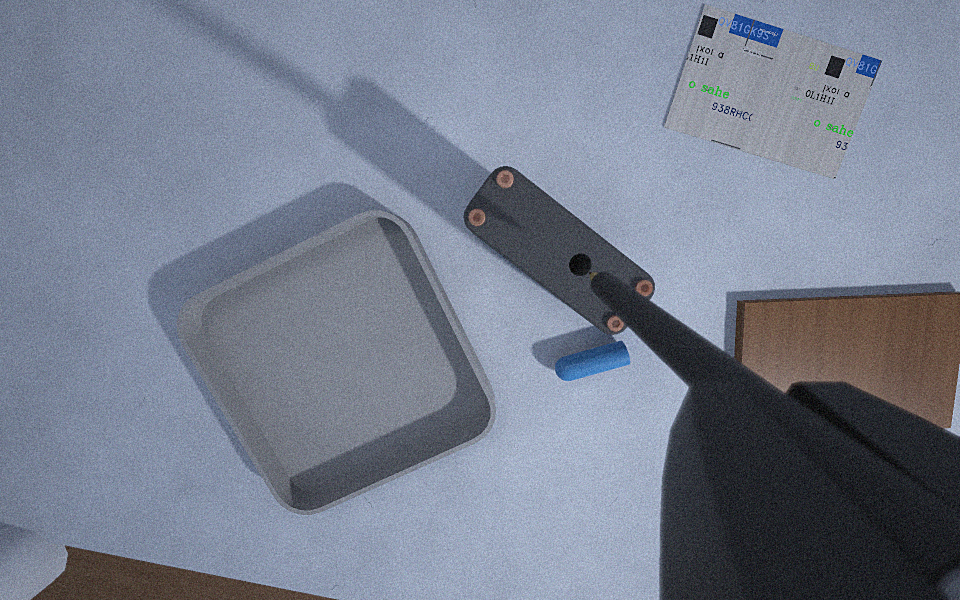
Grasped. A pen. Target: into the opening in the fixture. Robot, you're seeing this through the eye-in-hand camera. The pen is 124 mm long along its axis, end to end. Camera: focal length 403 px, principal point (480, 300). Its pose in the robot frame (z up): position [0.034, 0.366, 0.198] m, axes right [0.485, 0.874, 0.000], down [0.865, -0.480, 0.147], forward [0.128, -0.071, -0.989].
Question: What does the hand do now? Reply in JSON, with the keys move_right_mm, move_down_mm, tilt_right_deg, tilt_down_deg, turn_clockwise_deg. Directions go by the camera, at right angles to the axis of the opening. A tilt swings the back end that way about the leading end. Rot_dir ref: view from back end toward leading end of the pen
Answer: {"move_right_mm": 0.3, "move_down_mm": -1.9, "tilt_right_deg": 1, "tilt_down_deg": -7, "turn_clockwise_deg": 0}
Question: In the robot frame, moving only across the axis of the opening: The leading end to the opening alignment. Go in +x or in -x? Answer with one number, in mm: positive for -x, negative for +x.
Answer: +2
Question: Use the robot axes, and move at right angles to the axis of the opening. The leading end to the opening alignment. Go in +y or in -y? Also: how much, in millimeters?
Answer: +y, 1 mm
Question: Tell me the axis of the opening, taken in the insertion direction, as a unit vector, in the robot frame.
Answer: [0.00, 0.00, -1.00]
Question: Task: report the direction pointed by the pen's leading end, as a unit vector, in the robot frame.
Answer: [-0.10, 0.07, -0.99]
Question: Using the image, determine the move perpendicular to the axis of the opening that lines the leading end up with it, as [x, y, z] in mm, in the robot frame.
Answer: [-1.5, 1.2, 0.0]
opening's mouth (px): (580, 264)
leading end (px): (590, 273)
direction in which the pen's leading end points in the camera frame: [0.02, -0.27, 0.96]
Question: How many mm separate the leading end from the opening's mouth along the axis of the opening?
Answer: Hard to tell when looking along the axis: about 7 to 24 mm. A side view would settle it.
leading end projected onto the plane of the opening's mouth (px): (579, 270)
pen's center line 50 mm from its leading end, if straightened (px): (652, 292)
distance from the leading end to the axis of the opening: 2 mm
